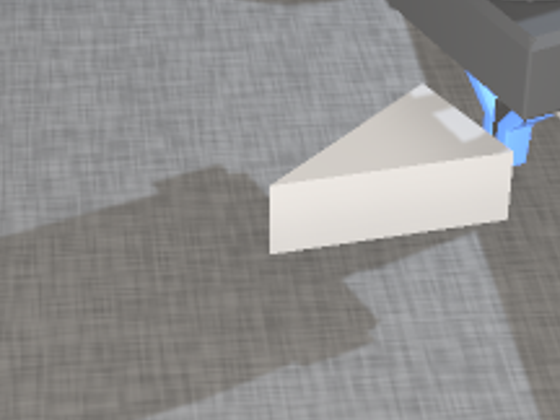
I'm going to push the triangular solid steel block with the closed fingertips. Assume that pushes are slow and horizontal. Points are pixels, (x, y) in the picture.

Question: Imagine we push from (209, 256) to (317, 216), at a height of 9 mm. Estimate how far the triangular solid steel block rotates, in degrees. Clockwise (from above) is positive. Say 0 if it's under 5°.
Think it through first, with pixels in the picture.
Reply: In the picture, it goes mostly right.
The center of mass is at (401, 173). Projected to the push's height, it's at (400, 186).
The push's line passes through the center of mass.
Pushing right, through the center of mass, slides it with almost no turn.
Answer: 0
